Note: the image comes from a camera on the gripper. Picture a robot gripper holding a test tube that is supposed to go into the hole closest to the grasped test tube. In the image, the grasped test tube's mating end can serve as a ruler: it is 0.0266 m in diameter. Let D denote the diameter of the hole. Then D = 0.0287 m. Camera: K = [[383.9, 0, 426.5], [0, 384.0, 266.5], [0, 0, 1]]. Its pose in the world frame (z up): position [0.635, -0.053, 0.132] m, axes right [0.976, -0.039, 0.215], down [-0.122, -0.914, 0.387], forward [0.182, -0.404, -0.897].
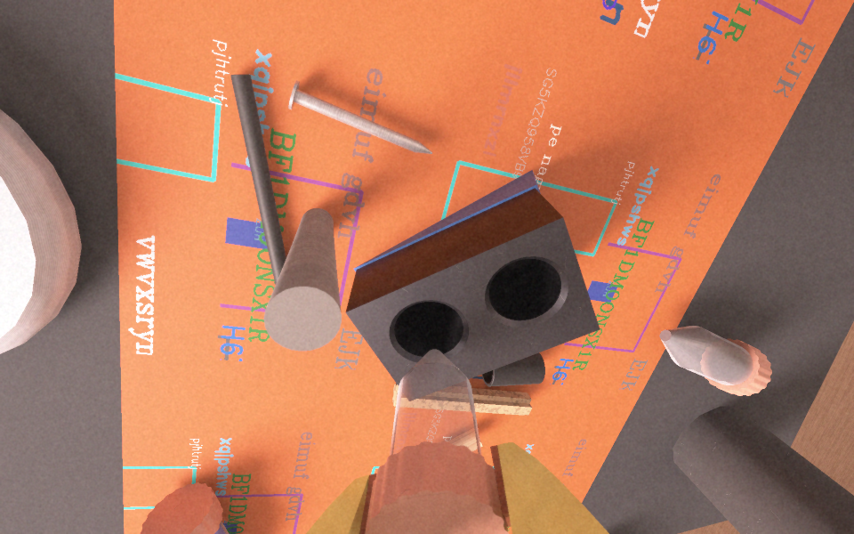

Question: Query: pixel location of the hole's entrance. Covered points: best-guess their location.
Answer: (429, 333)
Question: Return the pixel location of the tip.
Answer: (434, 356)
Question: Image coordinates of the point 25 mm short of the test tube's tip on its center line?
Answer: (434, 396)
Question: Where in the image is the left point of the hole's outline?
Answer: (394, 336)
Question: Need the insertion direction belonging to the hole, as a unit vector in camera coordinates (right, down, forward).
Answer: [-0.04, -0.47, 0.88]
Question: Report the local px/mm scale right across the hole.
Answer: 2.4
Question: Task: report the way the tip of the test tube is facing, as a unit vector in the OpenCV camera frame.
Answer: [0.01, -0.35, 0.94]
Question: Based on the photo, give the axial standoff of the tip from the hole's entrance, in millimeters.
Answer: 2.6
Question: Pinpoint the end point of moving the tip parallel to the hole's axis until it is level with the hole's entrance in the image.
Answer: (434, 352)
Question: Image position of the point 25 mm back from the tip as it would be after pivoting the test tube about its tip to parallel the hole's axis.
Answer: (438, 403)
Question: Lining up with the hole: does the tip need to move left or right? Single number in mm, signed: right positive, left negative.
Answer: -1.5
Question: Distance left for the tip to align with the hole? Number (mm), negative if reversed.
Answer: 1.5
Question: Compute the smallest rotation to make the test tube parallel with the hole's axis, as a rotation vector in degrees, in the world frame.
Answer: [8, 3, 2]
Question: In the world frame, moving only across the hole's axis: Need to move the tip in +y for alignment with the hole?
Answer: Yes
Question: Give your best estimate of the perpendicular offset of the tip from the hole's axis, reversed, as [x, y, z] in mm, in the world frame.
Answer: [-1.9, 9.9, 0.5]
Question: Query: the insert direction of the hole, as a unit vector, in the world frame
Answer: [0.18, 0.08, -0.98]
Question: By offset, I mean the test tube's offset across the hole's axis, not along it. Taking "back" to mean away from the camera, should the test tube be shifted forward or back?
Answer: forward
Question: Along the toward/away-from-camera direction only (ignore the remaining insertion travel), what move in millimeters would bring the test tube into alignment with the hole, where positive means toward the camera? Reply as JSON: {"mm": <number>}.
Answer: {"mm": 9.9}
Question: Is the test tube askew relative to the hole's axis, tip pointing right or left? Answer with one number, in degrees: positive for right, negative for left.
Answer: 2
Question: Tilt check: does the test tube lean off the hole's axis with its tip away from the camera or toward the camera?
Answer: Away
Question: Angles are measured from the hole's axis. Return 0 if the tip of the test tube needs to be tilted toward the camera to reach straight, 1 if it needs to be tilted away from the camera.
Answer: 0
